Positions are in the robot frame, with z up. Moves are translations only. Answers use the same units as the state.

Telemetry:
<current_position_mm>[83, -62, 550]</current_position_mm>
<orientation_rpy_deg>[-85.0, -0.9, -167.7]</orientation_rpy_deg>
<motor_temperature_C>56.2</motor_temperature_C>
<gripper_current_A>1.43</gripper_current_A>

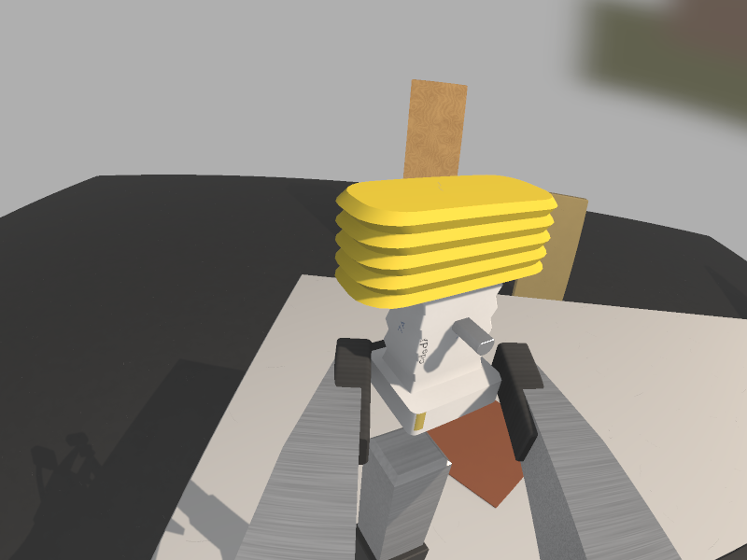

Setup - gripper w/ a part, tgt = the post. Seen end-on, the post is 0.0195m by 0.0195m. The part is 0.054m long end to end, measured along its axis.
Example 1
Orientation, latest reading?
[-85.0, -0.9, -167.7]
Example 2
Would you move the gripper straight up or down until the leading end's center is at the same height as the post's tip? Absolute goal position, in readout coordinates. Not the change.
[83, -62, 528]
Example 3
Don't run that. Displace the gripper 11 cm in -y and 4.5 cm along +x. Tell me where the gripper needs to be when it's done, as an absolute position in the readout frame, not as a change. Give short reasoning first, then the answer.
Now at [83, -62, 550]
Move by [45, -110, 0]
x: 83 + 45 = 128
y: -62 - 110 = -172
z: 550 + 0 = 550
So: [128, -172, 550]
